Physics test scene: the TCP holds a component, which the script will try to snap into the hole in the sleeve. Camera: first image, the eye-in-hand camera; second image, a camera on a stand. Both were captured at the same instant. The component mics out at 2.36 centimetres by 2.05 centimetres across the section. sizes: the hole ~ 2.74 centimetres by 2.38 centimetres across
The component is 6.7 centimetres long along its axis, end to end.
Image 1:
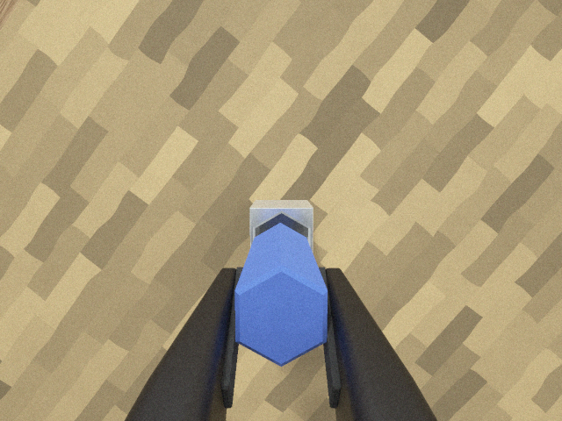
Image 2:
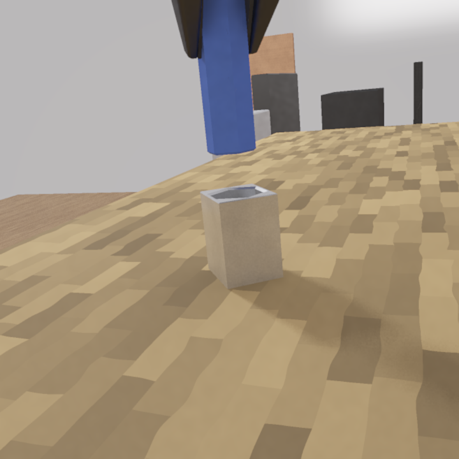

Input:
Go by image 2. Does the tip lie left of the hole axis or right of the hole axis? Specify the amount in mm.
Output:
Left, 0.8 mm
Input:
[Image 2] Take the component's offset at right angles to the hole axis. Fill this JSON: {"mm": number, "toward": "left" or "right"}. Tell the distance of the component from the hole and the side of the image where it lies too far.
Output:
{"mm": 0.8, "toward": "left"}
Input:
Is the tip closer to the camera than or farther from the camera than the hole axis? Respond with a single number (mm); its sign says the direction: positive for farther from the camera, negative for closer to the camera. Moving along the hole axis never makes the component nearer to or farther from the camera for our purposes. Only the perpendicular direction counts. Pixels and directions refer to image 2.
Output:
0.5
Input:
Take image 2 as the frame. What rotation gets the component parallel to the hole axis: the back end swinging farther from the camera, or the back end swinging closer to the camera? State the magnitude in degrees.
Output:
0°
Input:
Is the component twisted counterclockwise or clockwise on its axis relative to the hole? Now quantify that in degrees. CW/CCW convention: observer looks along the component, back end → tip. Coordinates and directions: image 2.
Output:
0°
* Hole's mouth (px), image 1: (281, 243)
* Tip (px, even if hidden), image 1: (280, 251)
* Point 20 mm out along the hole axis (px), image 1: (281, 253)
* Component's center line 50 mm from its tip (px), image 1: (280, 292)
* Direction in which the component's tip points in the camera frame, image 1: [0.00, -0.11, 0.99]
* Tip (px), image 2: (231, 152)
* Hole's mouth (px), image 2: (236, 192)
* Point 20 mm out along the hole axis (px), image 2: (233, 150)
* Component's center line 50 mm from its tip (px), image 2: (221, 39)
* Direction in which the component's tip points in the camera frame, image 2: [0.09, 0.96, 0.26]
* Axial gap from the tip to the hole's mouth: 19.4 mm
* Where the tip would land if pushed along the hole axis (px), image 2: (235, 192)
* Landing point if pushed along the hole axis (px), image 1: (280, 242)
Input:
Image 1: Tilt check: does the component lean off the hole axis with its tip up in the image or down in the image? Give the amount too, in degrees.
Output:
0°
